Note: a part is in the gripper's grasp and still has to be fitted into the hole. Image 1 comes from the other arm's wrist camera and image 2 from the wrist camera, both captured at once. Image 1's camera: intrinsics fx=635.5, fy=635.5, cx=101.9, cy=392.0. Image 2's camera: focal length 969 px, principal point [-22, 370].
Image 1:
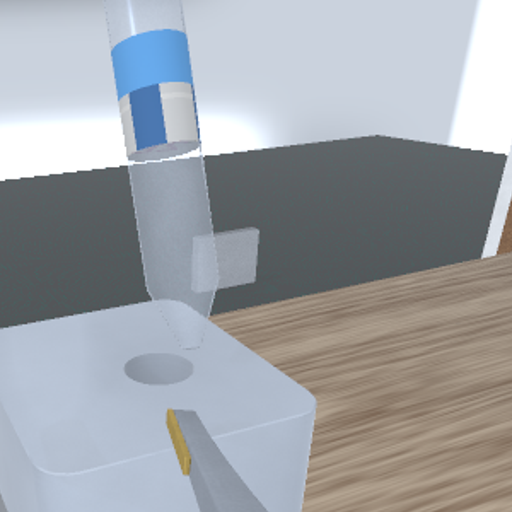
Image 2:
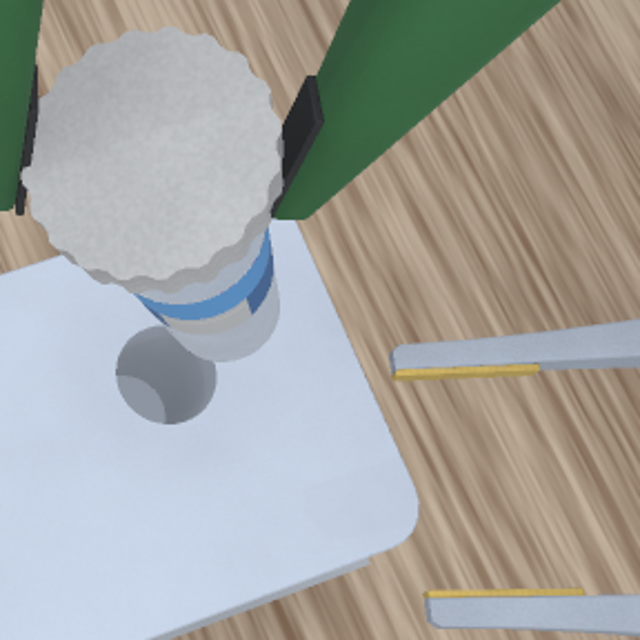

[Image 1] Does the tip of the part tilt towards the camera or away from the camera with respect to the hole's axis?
towards
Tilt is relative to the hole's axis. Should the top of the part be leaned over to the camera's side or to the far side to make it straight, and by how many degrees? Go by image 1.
To the camera's side, 19.9 degrees.
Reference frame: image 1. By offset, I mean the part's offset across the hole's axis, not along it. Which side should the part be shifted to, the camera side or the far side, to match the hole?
The far side, 11.7 mm.
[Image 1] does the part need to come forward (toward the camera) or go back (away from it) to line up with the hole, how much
back, 11.7 mm
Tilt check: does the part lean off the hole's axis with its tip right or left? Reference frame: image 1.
right
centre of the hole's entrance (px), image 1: [158, 368]
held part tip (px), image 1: [191, 348]
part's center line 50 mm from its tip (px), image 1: [170, 199]
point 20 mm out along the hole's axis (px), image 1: [158, 318]
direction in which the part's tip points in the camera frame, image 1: [0.16, 0.98, 0.15]
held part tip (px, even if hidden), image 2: [230, 322]
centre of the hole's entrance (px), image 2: [166, 374]
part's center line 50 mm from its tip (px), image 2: [211, 283]
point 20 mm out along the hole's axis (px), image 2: [185, 355]
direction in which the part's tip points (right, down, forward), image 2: [0.32, 0.10, 0.94]
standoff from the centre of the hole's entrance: 13.7 mm
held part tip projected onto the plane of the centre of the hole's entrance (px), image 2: [215, 337]
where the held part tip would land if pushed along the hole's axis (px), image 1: [190, 383]
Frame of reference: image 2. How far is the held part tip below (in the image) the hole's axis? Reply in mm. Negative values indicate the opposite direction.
-9.9
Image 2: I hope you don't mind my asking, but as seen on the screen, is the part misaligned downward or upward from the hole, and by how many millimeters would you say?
Upward, 9.9 mm
